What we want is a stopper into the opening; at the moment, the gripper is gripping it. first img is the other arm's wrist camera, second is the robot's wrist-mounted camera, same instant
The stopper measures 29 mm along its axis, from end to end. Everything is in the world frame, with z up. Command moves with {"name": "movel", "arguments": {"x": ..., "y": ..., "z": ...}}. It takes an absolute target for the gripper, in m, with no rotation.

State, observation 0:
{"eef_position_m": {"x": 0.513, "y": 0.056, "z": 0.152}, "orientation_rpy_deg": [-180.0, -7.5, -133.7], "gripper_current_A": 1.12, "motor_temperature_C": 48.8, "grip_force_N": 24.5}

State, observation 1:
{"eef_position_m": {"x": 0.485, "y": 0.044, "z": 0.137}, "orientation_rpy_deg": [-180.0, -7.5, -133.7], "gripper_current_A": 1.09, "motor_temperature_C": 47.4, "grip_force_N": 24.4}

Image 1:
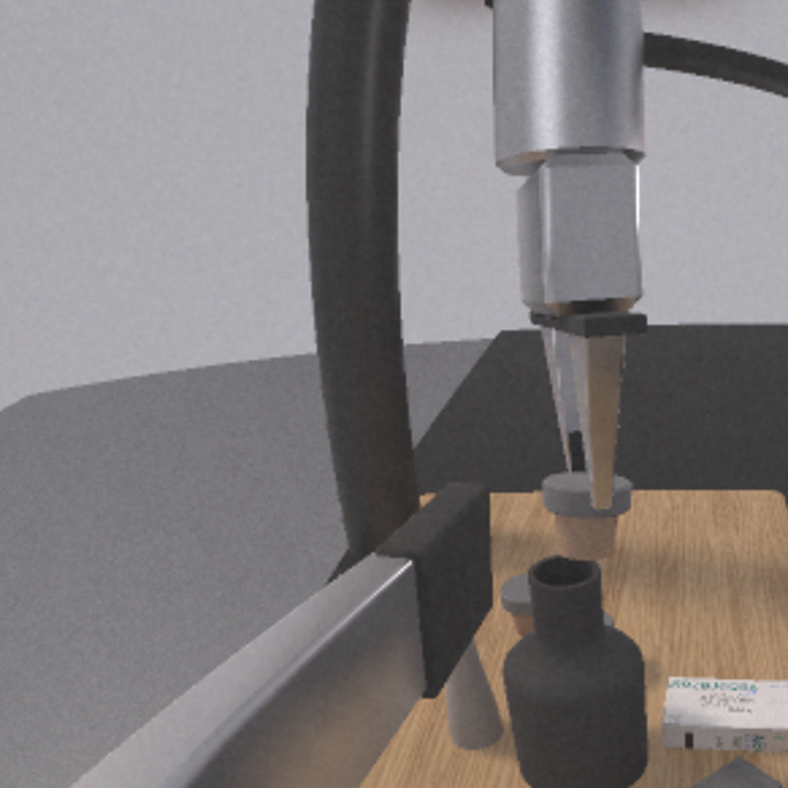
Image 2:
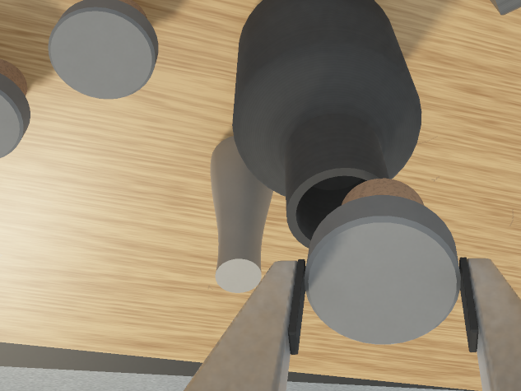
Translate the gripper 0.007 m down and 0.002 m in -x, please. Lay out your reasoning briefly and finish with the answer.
Now at {"x": 0.485, "y": 0.044, "z": 0.137}
Move by {"x": -0.002, "y": 0.000, "z": -0.007}
x: 0.485 - 0.002 = 0.483
y: 0.044 + 0.000 = 0.044
z: 0.137 - 0.007 = 0.130
=> {"name": "movel", "arguments": {"x": 0.483, "y": 0.044, "z": 0.130}}
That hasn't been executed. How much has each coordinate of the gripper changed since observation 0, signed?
{"x": -0.028, "y": -0.012, "z": -0.015}
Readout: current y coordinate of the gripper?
0.044
